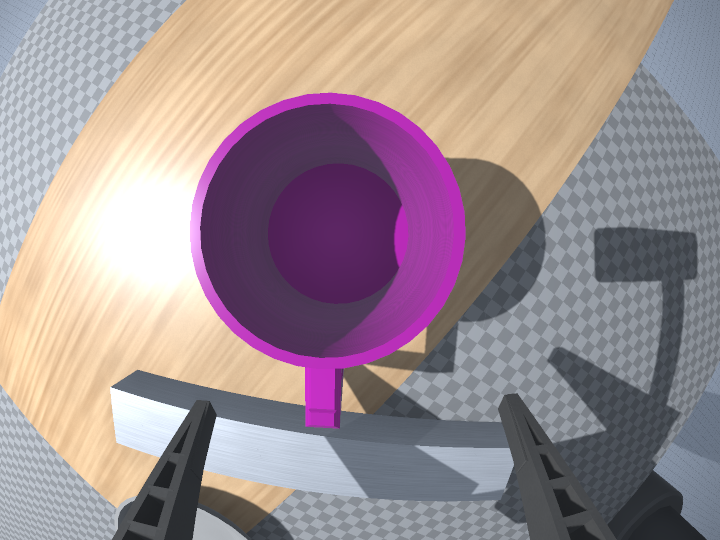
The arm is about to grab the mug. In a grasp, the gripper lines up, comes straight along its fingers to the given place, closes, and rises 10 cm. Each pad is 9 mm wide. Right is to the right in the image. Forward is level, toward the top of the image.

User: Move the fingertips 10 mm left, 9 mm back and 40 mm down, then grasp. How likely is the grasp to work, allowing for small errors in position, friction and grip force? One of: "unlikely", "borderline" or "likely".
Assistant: unlikely
